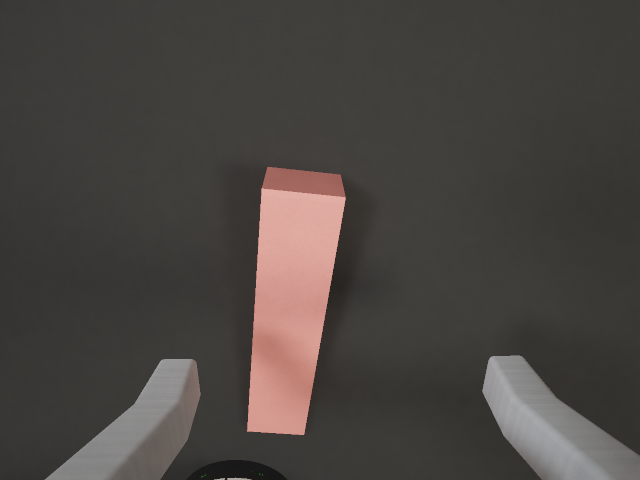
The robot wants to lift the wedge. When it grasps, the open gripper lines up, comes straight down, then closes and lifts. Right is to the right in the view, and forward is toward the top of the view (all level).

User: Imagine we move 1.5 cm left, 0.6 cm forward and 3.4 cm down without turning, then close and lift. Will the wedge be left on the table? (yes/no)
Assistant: no
